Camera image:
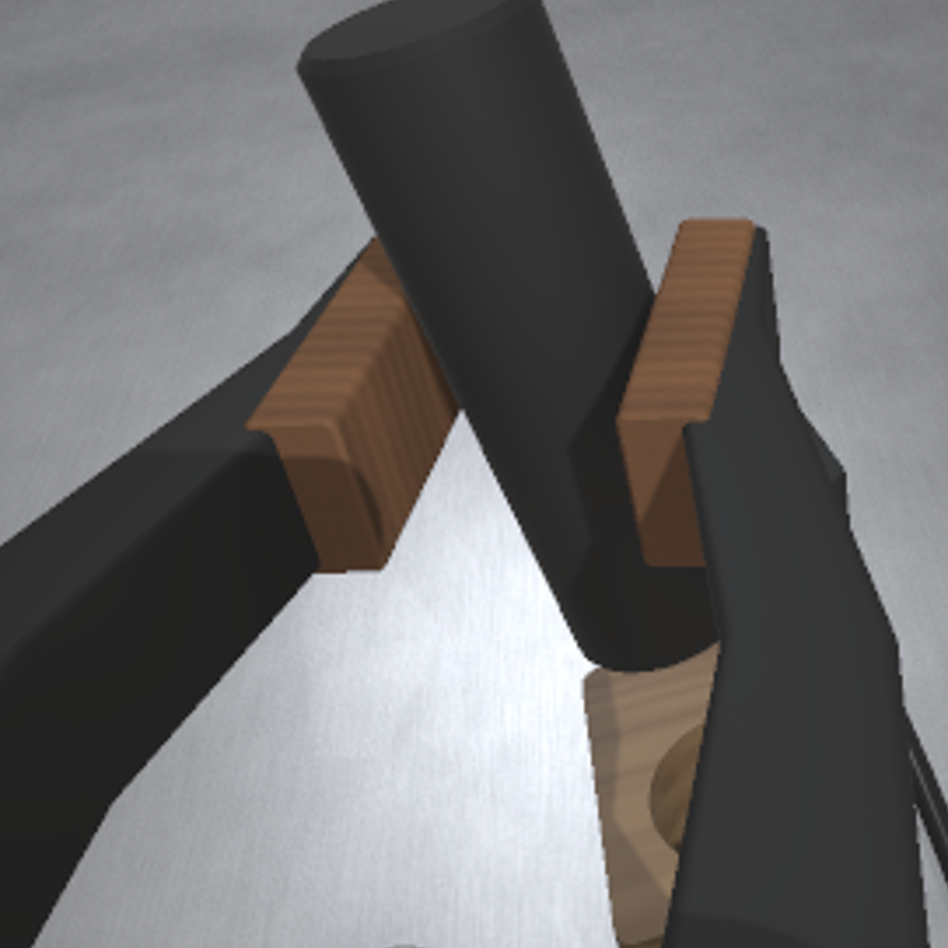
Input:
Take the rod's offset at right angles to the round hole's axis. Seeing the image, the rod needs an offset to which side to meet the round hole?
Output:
The right

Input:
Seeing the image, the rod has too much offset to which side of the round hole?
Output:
The left

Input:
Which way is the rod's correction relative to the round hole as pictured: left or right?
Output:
Right

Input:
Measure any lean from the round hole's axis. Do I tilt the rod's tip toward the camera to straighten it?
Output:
No.

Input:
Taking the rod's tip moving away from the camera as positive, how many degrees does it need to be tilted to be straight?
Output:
7°

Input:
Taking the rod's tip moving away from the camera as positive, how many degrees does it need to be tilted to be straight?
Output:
7°

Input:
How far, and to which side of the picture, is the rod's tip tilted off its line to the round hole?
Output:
10° to the right

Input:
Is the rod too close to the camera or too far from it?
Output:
Too far
